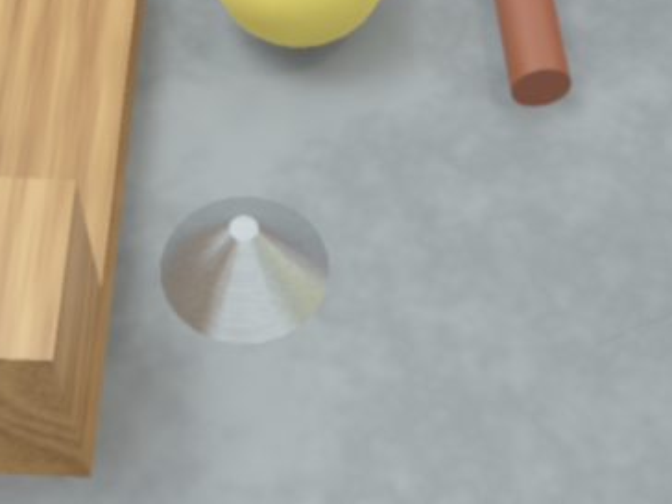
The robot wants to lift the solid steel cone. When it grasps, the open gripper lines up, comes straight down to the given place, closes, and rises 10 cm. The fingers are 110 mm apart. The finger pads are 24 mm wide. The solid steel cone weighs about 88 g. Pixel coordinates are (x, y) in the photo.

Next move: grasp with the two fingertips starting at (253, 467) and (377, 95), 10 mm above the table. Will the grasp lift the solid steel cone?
No
